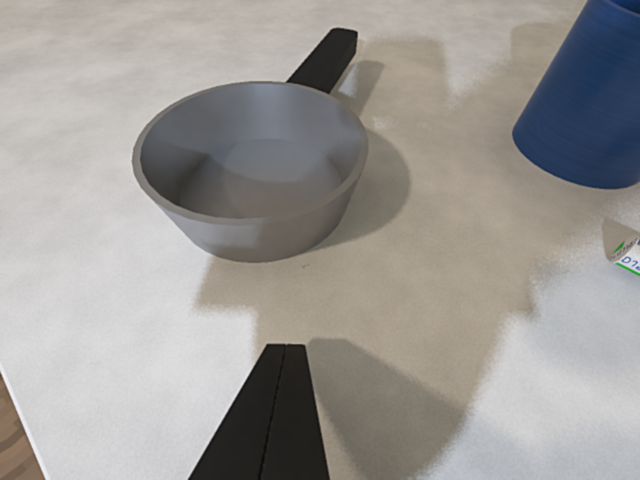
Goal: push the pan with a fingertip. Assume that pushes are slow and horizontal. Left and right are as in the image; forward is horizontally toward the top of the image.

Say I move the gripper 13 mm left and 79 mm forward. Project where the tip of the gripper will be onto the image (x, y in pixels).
(270, 194)

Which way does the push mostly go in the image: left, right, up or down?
up

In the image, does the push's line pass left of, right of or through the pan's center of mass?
Through it

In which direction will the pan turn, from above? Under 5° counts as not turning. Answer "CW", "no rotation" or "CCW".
no rotation

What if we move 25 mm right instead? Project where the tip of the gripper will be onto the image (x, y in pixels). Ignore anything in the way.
(356, 352)
